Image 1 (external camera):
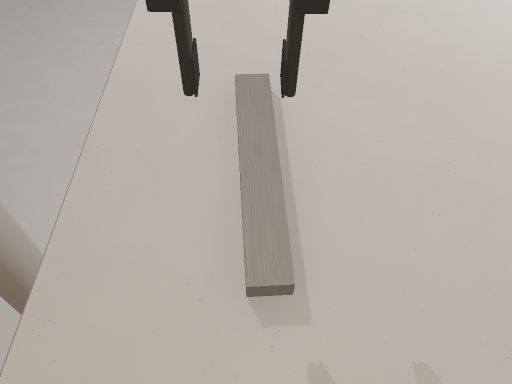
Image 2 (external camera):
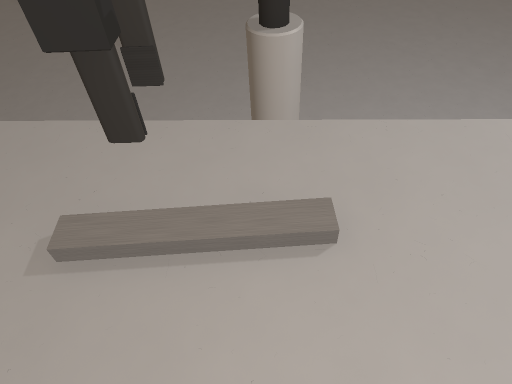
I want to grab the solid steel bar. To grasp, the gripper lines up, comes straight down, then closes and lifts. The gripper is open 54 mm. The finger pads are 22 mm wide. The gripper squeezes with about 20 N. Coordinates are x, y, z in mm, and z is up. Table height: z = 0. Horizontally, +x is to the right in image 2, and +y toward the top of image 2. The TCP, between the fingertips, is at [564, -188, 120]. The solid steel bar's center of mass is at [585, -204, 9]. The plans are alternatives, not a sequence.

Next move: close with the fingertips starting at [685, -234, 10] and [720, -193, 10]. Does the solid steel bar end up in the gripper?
No.

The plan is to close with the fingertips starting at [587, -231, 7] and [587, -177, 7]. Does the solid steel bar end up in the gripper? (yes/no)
yes

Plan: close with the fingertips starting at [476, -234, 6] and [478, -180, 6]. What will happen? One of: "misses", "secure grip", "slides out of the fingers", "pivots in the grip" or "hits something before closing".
pivots in the grip

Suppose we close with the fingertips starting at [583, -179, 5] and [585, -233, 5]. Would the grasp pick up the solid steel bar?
Yes

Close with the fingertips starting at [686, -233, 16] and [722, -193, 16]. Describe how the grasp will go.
It slips out as the fingers close.

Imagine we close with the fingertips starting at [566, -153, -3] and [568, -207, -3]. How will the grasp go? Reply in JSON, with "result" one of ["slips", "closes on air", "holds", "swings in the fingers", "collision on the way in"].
{"result": "collision on the way in"}

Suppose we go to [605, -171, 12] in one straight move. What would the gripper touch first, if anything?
The solid steel bar

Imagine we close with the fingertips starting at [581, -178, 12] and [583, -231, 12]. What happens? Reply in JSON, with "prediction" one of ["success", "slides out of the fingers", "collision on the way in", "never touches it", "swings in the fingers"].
{"prediction": "success"}

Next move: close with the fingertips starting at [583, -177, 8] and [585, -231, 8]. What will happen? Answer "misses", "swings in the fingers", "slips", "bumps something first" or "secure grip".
secure grip

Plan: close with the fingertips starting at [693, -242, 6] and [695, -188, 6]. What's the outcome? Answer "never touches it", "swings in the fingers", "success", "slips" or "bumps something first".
bumps something first
